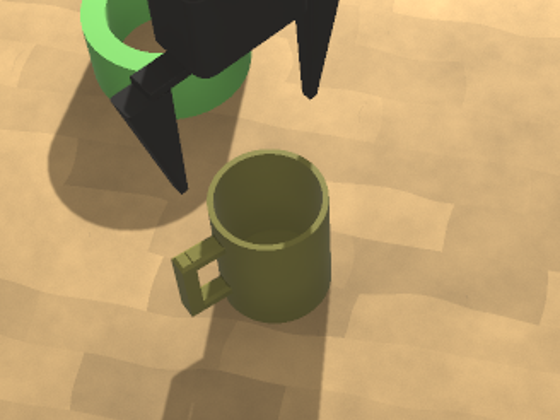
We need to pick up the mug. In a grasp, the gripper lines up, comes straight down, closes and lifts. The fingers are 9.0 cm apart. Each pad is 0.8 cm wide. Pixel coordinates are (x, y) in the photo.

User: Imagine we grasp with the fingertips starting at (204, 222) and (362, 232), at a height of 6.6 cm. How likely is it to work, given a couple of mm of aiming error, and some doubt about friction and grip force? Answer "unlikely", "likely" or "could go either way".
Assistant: likely
